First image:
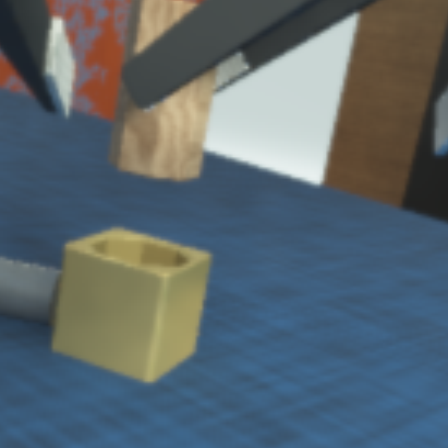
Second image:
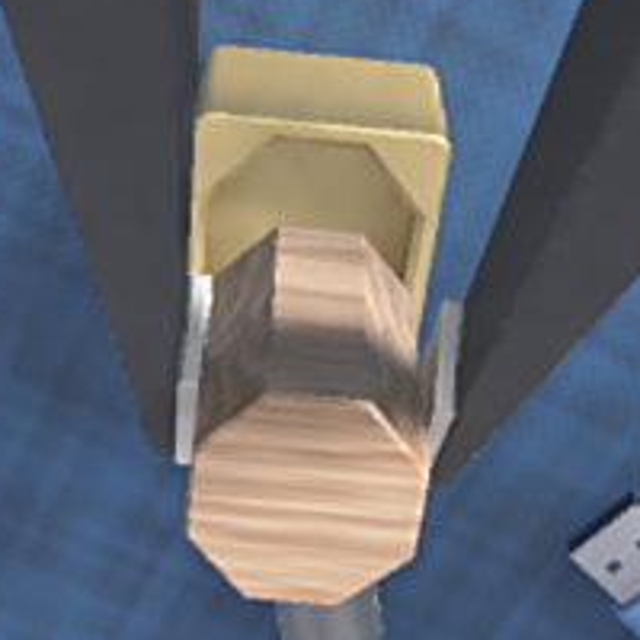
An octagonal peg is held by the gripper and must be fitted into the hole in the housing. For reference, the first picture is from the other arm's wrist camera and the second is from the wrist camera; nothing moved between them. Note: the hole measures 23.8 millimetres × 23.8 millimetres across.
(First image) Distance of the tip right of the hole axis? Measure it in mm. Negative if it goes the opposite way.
-0.1
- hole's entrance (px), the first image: (140, 249)
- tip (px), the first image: (153, 170)
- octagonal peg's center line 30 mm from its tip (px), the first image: (173, 42)
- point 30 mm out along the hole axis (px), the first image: (160, 129)
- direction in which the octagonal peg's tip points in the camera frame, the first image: [-0.17, 0.94, 0.29]
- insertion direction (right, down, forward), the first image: [-0.17, 0.94, 0.29]
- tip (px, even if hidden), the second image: (307, 322)
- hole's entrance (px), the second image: (306, 251)
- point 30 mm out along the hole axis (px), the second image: (304, 362)
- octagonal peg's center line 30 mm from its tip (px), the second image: (305, 456)
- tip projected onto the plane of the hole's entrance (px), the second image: (308, 251)
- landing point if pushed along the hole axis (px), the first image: (140, 249)
